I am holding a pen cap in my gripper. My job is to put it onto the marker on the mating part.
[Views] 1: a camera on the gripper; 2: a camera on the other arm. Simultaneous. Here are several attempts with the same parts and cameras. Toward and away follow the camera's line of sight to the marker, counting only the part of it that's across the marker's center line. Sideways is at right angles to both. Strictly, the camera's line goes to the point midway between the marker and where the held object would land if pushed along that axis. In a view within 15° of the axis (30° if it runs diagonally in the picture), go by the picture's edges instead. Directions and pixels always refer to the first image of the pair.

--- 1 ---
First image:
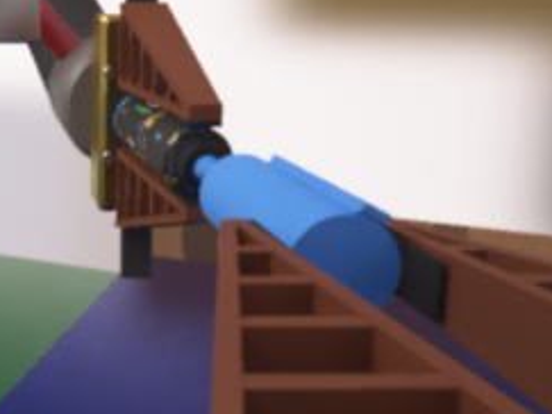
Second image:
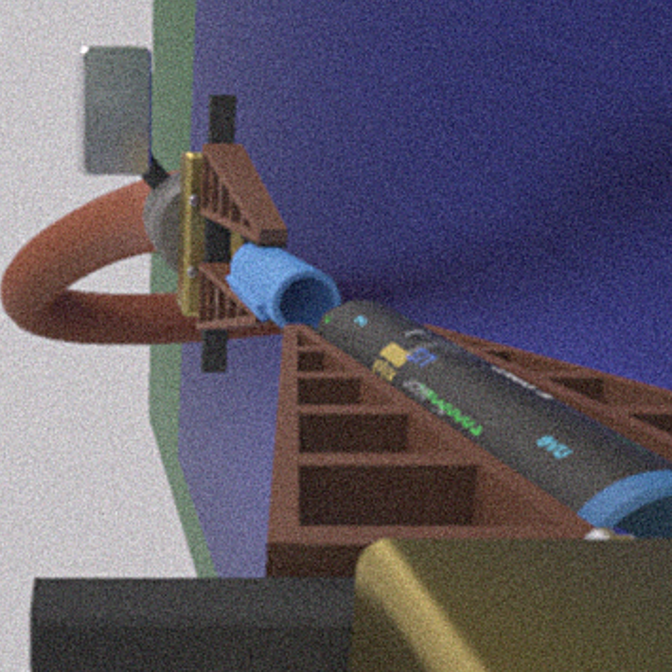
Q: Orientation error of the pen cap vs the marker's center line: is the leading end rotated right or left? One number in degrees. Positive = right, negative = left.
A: 0
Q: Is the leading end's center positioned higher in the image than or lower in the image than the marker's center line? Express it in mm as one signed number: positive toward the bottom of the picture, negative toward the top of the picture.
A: 0.0
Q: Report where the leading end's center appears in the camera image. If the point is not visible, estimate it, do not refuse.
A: [240, 193]
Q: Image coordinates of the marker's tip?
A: [214, 174]
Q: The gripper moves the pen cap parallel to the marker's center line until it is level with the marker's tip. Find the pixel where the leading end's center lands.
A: [214, 174]

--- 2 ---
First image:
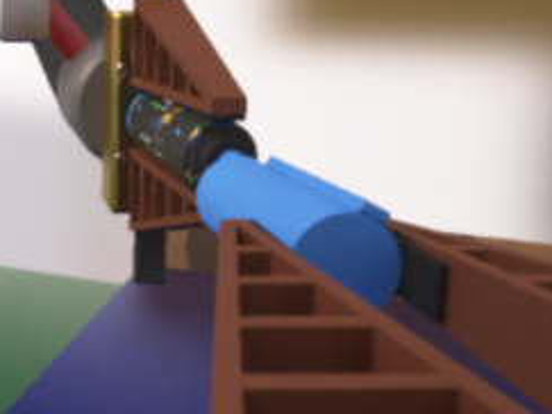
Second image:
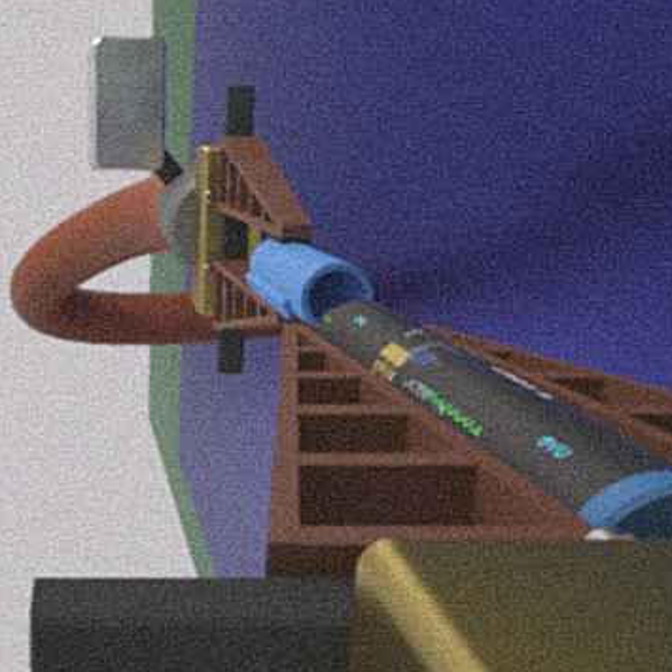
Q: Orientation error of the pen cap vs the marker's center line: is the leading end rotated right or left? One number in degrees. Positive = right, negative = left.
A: -1
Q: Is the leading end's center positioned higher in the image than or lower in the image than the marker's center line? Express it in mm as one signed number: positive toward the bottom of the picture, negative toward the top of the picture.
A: 4.2
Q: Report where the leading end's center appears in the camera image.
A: [236, 195]
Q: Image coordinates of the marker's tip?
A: [239, 169]
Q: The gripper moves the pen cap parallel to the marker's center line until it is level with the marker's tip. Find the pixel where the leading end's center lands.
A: [222, 186]

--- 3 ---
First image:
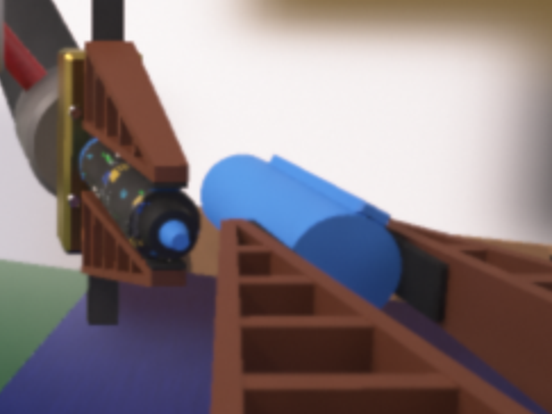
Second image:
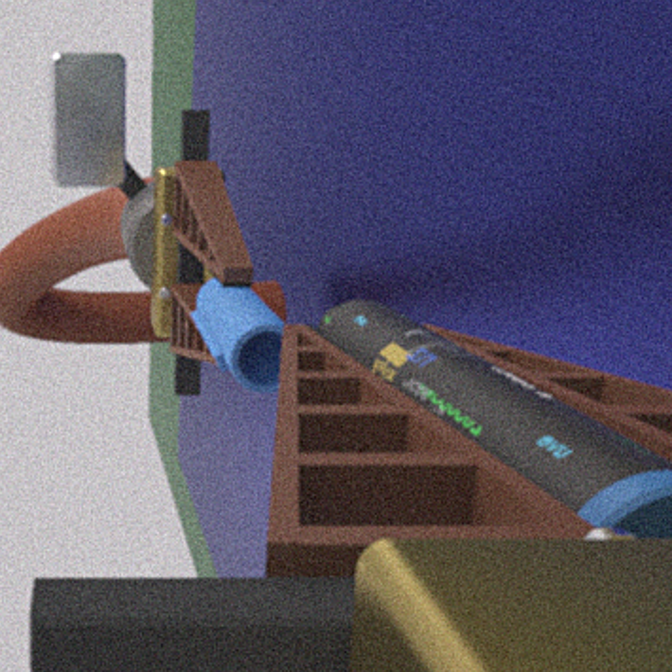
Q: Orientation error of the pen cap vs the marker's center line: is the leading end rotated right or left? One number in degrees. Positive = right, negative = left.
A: 2
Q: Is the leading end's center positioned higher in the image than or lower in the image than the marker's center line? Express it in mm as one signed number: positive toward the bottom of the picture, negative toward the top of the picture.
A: -14.1
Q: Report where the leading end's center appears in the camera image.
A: [240, 193]
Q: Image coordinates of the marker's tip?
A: [180, 241]
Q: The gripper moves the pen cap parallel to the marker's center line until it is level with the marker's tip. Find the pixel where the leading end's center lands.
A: [228, 185]

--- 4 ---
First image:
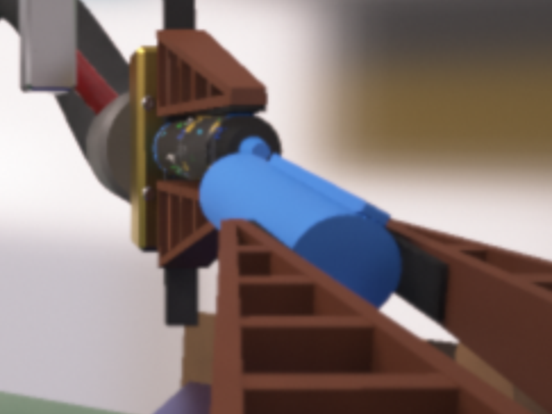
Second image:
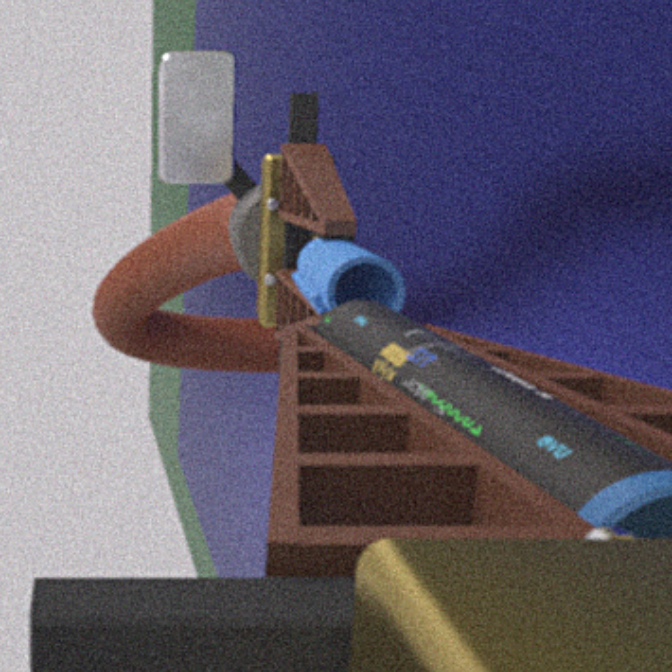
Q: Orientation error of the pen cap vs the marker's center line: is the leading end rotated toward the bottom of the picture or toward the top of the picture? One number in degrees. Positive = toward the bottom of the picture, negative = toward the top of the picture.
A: -10
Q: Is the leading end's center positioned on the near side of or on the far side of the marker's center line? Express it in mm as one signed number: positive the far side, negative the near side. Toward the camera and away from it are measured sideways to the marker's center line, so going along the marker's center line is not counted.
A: -5.3
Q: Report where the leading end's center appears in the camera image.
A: [240, 193]
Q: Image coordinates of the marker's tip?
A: [261, 151]
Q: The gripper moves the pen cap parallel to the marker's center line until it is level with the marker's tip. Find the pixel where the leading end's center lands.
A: [233, 191]

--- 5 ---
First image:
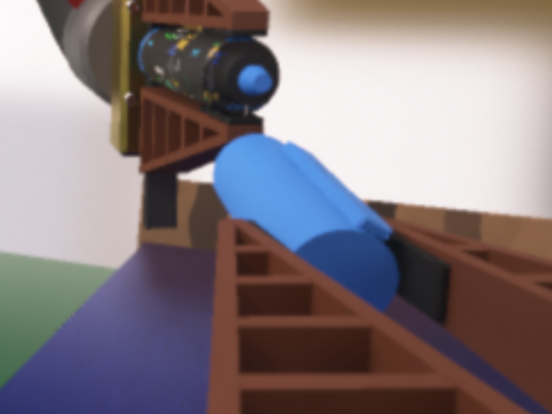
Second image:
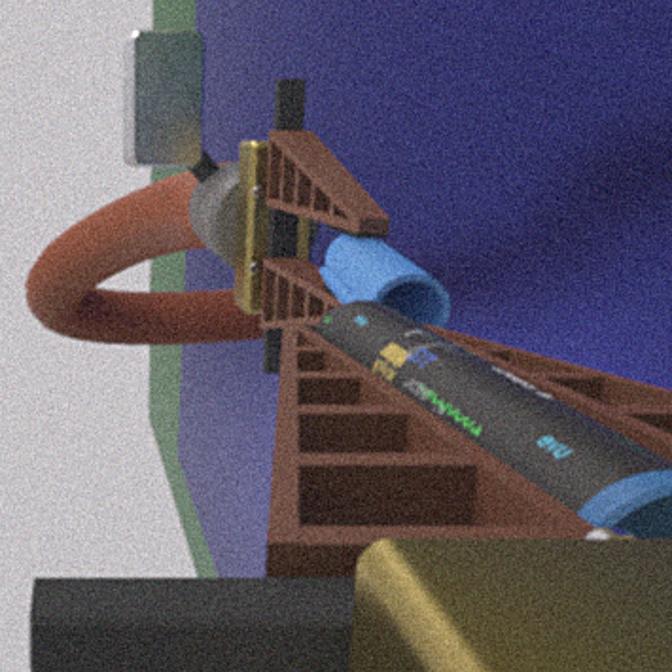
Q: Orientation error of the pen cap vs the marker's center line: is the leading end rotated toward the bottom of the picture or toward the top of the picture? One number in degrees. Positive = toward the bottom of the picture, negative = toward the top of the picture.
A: -9
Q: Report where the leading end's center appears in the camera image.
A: [254, 173]
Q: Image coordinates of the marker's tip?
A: [262, 82]
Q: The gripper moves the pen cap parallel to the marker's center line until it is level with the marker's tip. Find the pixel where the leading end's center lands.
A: [248, 169]

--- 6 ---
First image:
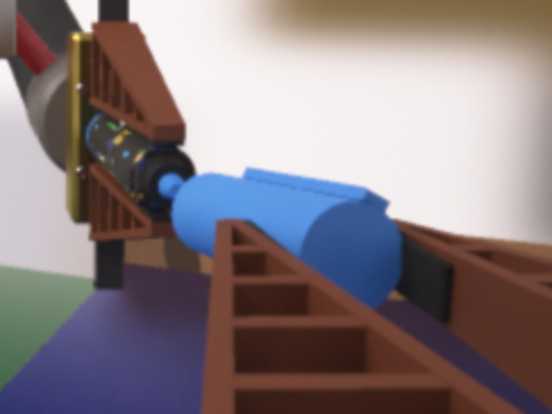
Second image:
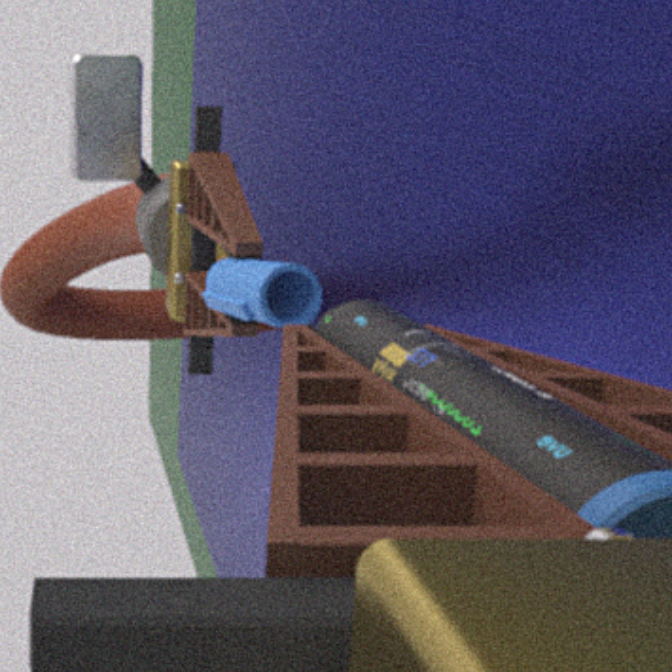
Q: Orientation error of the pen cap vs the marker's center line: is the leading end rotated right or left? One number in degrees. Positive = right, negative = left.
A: -8
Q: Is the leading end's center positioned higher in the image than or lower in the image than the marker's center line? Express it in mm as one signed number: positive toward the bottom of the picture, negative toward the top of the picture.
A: -1.7
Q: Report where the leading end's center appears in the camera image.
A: [210, 212]
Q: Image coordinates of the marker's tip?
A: [177, 191]
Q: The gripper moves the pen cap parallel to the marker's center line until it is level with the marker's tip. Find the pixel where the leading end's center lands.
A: [177, 185]
